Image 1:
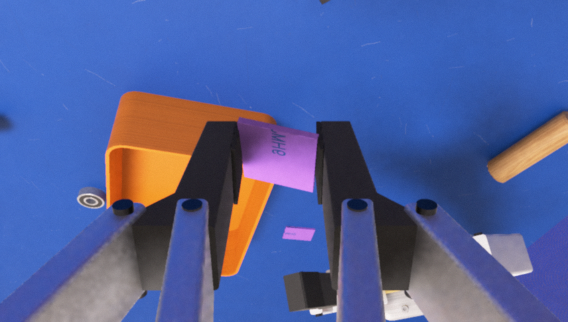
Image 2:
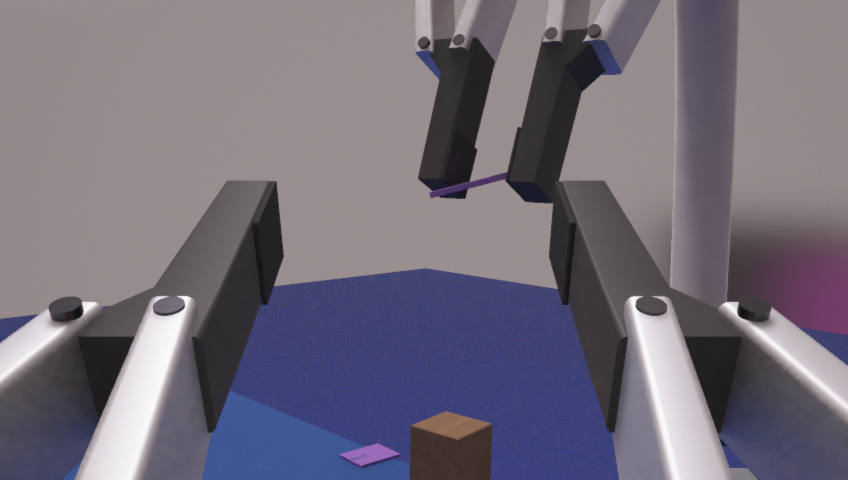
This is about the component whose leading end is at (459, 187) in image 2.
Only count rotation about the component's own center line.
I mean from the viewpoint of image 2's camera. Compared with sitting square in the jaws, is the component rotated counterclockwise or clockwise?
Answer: counterclockwise
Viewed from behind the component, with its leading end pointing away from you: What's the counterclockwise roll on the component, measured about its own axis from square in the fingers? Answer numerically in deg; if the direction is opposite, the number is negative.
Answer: -14.7
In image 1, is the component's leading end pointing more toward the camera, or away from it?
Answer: away
